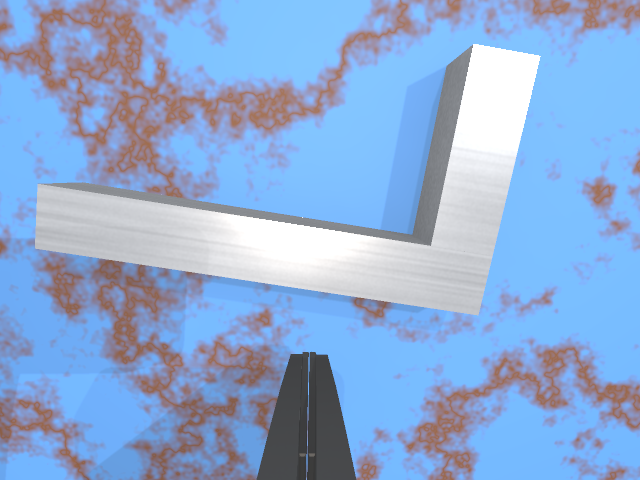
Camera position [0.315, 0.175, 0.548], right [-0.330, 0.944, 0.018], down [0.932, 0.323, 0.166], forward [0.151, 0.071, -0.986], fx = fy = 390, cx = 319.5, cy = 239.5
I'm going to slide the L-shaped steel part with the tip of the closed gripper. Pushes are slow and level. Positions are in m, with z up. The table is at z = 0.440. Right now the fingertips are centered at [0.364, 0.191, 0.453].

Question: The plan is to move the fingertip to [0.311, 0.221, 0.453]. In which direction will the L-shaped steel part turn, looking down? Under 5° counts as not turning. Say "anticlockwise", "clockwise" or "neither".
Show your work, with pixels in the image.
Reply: The push goes from [308, 373] to [494, 219].
In the image, it goes mostly right.
The center of mass is at [328, 219].
The push's line passes below the center of mass.
Pushing right, below the center of mass, turns it counterclockwise.
Answer: anticlockwise
